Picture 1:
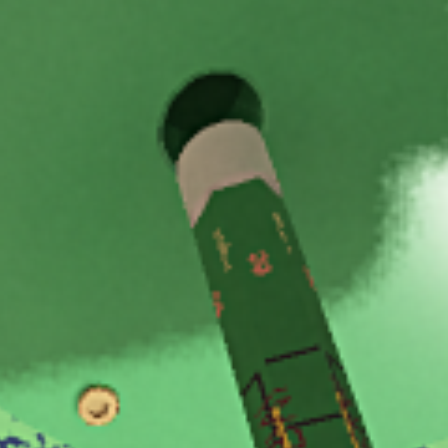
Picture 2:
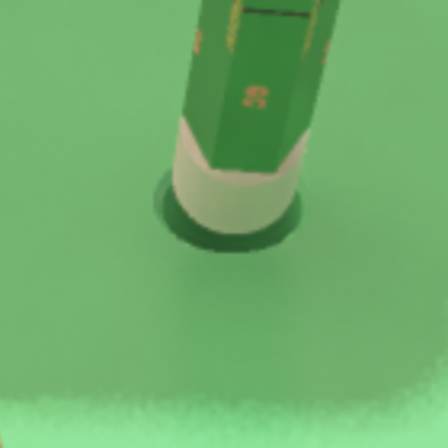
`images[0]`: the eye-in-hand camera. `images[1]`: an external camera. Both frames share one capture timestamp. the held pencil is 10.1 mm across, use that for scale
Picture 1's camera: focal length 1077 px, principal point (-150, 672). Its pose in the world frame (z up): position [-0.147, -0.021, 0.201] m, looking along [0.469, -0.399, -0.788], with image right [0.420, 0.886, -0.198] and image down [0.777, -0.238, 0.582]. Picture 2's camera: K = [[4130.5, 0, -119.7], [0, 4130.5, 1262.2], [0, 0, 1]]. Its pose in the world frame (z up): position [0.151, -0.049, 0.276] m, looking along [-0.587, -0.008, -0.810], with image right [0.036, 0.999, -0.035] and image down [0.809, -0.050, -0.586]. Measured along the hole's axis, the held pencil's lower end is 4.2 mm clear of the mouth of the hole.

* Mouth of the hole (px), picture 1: (212, 127)
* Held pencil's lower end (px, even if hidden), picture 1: (218, 156)
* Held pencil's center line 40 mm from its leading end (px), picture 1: (297, 399)
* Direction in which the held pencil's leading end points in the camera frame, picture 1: [-0.03, -0.86, 0.51]
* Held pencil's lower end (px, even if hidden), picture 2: (233, 180)
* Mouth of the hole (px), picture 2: (232, 200)
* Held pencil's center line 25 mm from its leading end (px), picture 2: (262, 38)
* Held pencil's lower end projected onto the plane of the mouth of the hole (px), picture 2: (231, 221)
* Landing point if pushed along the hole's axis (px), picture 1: (215, 149)

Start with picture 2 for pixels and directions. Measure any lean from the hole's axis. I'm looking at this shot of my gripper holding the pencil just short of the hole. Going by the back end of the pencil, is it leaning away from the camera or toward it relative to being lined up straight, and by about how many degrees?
Toward the camera, 25.9°

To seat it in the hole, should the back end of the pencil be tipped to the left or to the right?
left

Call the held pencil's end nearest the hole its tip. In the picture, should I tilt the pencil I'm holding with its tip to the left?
No

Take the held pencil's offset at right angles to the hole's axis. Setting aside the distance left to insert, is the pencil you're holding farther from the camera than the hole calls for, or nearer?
Nearer

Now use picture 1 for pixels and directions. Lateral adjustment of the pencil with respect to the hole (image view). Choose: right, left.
Left

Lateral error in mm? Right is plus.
0.9 mm

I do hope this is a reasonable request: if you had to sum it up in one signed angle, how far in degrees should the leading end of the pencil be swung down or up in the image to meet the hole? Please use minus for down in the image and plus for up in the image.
-23.0°

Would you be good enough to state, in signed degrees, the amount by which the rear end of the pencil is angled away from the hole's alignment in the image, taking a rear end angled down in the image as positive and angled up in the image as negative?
+23.0°

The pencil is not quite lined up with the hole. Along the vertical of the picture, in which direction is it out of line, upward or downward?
Downward
